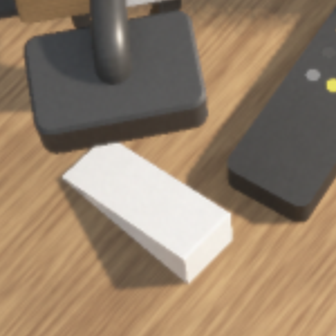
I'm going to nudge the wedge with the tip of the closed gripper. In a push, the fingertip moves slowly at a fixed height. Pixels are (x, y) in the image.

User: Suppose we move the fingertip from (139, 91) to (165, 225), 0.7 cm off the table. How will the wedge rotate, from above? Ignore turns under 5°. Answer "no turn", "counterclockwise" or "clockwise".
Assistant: counterclockwise
